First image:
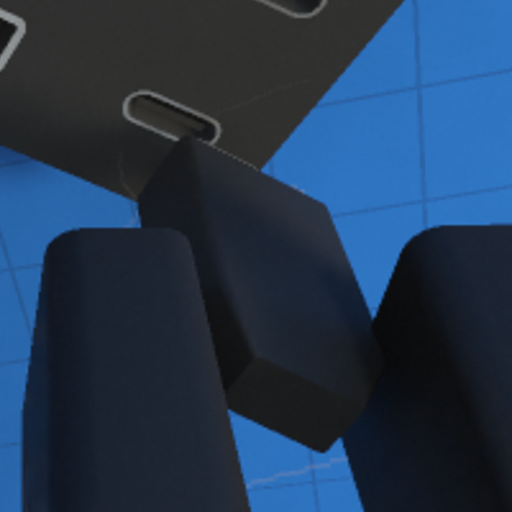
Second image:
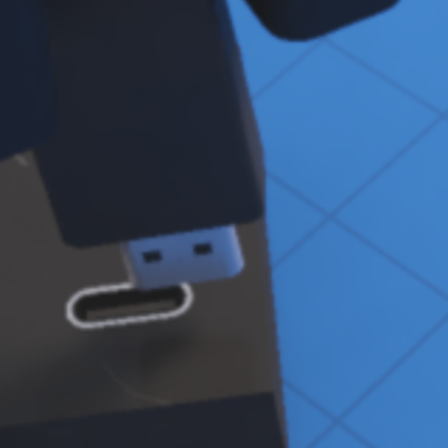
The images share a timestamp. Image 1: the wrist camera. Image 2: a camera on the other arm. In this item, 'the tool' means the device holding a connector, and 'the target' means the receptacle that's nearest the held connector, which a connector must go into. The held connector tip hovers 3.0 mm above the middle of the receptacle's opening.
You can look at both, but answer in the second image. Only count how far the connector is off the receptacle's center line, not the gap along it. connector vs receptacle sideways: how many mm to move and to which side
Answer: 4.6 mm, left

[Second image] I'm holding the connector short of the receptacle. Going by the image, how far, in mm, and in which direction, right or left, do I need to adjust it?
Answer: 4.6 mm, left

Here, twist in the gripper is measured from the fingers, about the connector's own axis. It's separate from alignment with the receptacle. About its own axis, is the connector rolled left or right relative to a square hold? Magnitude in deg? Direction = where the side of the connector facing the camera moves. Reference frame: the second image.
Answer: left, 27°

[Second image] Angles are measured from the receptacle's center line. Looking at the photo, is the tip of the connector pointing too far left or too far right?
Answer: It's pointing too far right.

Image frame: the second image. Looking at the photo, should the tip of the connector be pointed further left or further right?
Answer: It should be pointed further left.

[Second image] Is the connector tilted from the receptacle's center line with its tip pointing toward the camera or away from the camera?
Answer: toward

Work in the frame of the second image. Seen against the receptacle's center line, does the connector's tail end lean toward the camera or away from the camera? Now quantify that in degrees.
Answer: away, 11°
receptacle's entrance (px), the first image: (171, 119)
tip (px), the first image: (219, 163)
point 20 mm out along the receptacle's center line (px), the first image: (187, 274)
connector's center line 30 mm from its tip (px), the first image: (277, 361)
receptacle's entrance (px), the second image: (129, 303)
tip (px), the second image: (187, 274)
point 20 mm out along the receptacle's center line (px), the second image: (79, 127)
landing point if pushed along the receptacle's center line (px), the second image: (193, 298)
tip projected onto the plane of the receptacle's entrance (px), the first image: (216, 142)
